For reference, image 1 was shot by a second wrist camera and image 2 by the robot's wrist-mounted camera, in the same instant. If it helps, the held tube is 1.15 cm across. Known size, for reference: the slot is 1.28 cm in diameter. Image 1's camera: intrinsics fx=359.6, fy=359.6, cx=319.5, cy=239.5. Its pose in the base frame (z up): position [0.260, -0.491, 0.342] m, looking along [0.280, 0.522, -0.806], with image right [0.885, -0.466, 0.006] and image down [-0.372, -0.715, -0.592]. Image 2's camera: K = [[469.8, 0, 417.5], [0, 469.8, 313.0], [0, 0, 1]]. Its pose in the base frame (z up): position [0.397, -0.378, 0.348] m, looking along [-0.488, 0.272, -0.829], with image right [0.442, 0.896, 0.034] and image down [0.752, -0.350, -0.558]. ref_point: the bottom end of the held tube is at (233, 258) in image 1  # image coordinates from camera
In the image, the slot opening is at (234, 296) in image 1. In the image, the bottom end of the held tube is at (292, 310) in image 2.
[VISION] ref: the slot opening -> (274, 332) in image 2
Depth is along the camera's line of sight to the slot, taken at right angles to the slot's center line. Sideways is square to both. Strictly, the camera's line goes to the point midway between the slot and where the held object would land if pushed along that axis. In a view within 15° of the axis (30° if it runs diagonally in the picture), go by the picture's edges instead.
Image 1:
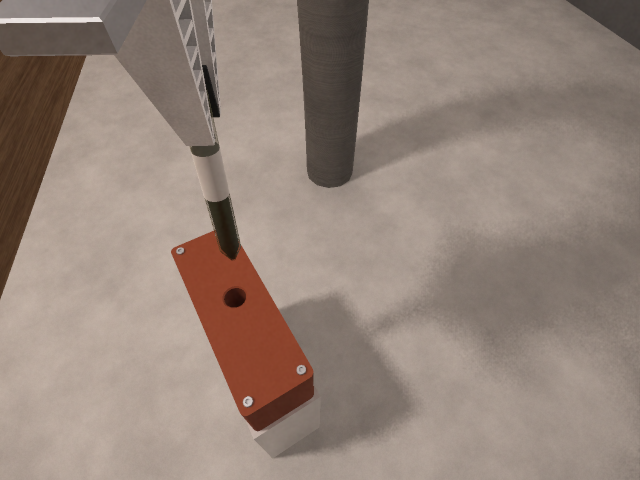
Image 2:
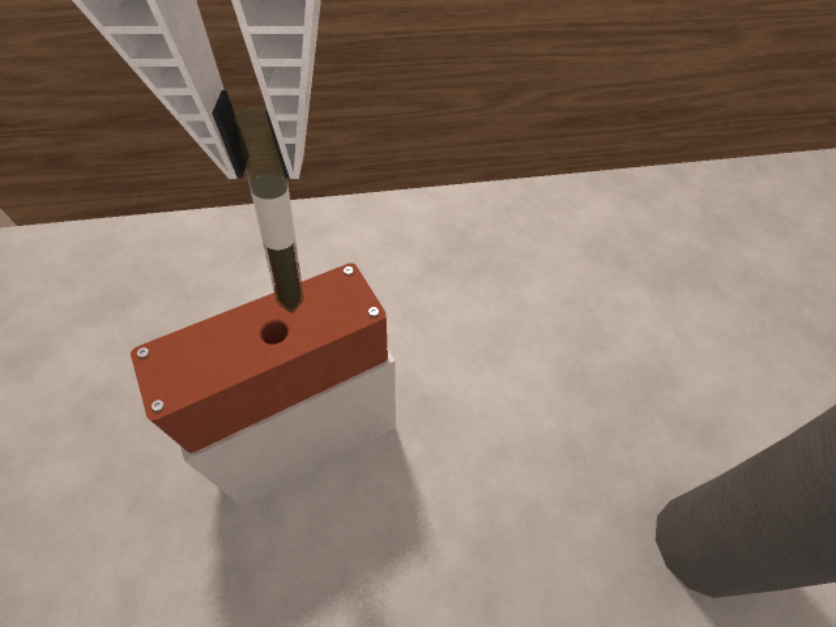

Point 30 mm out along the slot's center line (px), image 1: (224, 270)
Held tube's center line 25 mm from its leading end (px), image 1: (225, 227)
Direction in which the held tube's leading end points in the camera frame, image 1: [-0.02, 0.66, 0.75]
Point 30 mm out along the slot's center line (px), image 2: (258, 295)
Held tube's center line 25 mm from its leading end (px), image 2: (285, 276)
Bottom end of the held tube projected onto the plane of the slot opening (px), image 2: (300, 334)
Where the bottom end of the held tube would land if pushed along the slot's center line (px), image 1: (239, 277)

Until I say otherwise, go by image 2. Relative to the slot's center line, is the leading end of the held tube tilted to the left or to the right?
Left

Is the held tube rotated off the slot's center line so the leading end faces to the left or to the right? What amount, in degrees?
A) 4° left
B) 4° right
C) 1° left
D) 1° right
A

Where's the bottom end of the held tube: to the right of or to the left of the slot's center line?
Right

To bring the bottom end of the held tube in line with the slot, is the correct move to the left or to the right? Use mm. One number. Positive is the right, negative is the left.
-11

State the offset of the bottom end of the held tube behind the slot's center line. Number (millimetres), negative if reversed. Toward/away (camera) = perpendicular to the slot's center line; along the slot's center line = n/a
-7

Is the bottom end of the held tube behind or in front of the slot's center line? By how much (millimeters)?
7 mm in front

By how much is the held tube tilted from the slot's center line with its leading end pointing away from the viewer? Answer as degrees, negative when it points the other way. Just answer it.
+3

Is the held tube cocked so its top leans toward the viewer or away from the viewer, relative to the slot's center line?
Toward
